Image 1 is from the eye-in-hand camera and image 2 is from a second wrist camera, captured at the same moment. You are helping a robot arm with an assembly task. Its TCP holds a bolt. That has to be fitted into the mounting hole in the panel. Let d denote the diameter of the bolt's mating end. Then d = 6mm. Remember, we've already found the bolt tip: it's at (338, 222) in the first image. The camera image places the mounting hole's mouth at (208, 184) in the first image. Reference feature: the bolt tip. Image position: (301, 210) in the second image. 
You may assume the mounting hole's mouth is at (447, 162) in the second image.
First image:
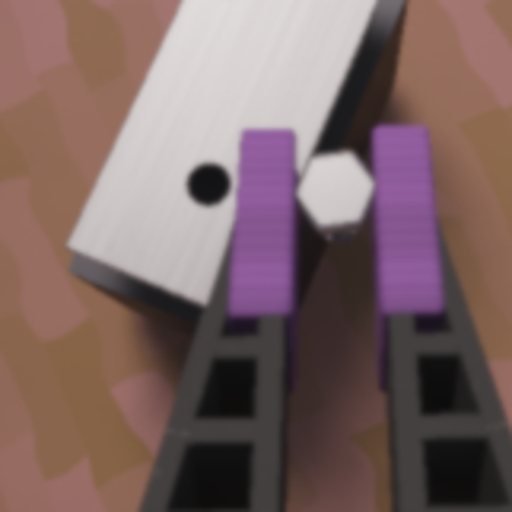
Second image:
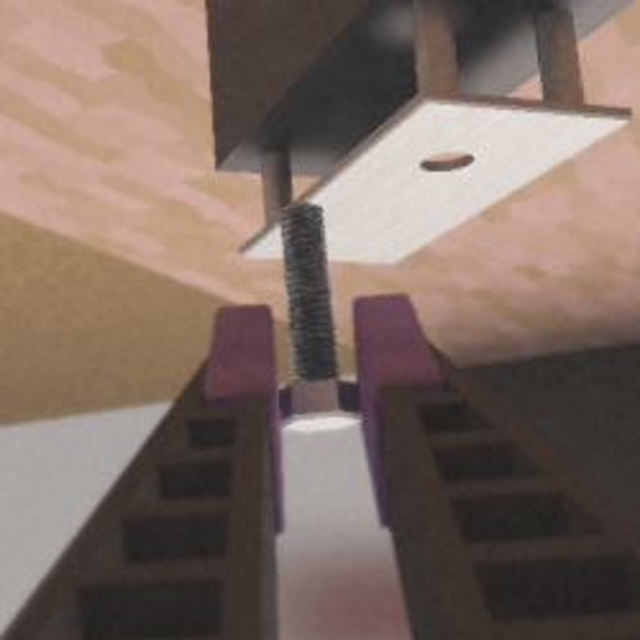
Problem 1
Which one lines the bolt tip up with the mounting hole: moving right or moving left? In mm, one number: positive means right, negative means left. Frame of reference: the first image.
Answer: -20.0
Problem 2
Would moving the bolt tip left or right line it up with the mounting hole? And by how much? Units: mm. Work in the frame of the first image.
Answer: Left, 20.0 mm
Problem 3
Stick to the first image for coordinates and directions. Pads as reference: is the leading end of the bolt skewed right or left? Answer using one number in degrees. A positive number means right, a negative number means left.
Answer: 1
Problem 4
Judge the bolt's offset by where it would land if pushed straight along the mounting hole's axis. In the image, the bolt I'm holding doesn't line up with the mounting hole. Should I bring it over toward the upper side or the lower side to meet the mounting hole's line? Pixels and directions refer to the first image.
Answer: upper
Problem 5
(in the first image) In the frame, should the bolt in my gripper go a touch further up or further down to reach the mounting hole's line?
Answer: up
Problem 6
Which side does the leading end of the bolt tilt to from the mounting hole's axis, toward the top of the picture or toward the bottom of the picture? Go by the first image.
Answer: Up
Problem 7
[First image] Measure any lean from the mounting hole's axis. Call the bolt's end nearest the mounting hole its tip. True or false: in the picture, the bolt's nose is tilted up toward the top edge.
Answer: True
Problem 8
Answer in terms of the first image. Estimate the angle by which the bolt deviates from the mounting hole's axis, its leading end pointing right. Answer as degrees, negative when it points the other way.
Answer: 1
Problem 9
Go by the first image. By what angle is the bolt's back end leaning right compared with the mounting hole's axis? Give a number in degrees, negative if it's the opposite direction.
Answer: -1
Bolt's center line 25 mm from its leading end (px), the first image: (335, 192)
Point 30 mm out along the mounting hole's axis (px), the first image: (183, 134)
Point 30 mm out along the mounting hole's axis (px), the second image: (472, 385)
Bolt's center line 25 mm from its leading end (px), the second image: (319, 405)
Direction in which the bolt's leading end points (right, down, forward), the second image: [-0.07, -0.96, 0.27]
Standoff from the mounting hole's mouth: 7.5 mm
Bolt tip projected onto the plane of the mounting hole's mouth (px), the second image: (296, 154)
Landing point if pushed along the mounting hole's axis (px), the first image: (338, 231)
